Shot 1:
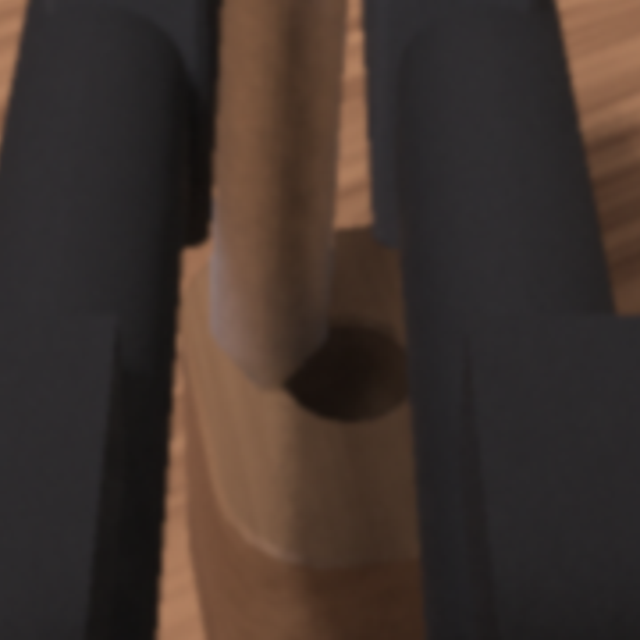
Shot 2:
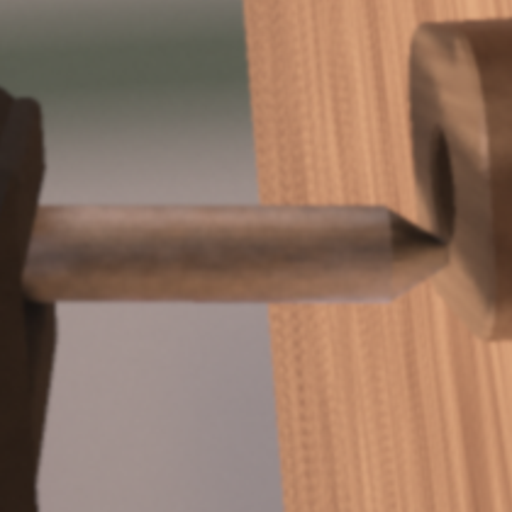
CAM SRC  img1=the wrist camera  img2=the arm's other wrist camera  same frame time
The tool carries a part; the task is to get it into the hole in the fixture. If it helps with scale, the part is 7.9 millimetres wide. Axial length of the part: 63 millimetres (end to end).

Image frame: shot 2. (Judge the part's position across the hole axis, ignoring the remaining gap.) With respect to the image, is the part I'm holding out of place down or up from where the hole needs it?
down

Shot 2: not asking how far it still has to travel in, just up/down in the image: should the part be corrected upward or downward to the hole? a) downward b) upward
b

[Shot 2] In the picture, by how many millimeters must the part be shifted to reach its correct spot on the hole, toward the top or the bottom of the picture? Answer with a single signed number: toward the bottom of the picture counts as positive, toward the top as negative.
-5.7 mm

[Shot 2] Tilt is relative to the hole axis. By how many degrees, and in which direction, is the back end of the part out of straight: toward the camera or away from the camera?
2°, away from the camera

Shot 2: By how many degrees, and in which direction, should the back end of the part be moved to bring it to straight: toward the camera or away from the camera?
2°, toward the camera

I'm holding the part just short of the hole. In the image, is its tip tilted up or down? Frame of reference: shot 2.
Down

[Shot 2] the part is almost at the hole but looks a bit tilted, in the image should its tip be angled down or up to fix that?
its tip should be angled up.
